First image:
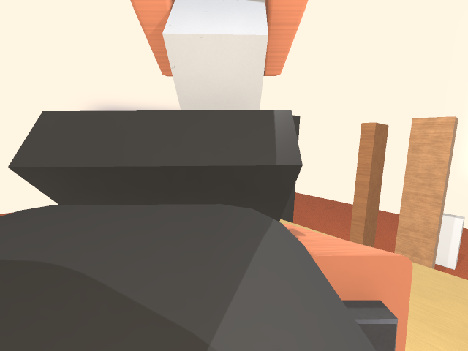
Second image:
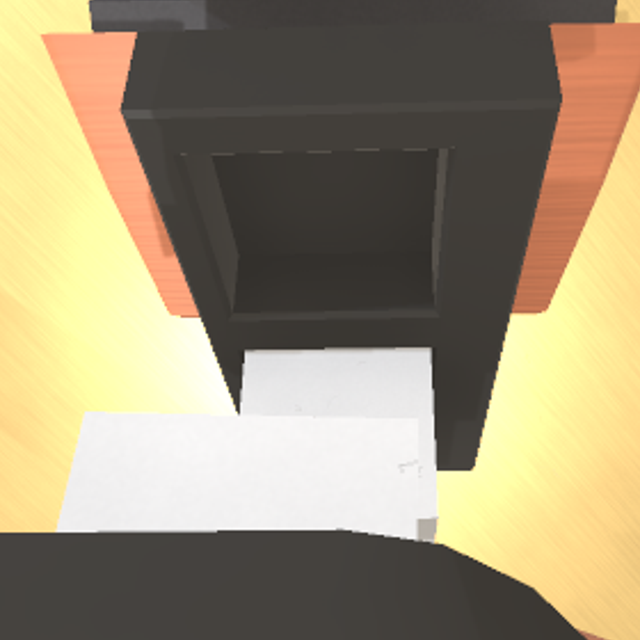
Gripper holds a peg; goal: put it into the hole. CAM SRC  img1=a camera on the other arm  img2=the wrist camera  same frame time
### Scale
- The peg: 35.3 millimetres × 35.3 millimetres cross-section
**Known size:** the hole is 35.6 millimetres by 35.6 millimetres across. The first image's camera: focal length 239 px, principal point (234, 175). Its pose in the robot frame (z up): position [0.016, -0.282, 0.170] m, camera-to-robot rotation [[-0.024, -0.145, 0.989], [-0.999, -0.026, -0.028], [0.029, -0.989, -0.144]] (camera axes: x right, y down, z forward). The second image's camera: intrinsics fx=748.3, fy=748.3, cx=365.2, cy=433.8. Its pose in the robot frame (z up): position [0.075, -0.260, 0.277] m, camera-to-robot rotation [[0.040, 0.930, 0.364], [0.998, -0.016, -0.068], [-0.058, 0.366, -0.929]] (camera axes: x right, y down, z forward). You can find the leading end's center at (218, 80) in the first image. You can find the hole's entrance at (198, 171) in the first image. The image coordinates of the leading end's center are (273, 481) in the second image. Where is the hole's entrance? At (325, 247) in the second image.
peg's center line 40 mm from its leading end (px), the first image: (223, 29)
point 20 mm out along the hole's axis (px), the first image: (202, 125)
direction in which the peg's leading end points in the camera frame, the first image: [-0.03, 0.84, -0.55]
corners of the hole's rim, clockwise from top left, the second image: (182, 160), (448, 154), (434, 314), (232, 317)
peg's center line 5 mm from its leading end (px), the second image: (269, 519)
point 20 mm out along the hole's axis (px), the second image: (321, 356)
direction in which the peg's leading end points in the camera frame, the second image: [0.04, -0.89, 0.45]
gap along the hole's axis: 4.1 cm
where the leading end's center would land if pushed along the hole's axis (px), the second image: (289, 232)
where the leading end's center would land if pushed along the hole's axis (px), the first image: (214, 164)
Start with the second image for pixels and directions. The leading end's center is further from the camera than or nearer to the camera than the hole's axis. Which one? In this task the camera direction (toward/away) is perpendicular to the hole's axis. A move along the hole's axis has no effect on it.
nearer
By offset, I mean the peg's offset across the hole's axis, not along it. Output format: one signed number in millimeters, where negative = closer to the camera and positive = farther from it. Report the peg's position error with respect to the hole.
-3
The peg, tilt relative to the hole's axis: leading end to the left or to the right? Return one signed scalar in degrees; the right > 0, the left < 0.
+2
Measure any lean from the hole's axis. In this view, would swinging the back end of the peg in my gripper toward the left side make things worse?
Yes
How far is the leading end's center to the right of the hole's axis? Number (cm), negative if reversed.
-0.6
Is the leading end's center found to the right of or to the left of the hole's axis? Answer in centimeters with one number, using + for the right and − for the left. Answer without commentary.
-0.6
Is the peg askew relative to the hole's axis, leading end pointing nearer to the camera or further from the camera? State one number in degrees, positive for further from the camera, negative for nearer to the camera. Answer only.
0
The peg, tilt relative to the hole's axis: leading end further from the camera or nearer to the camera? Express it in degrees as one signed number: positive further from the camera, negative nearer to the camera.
0
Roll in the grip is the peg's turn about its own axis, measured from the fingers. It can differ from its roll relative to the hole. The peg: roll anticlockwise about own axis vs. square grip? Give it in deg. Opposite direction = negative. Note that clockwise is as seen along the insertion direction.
0
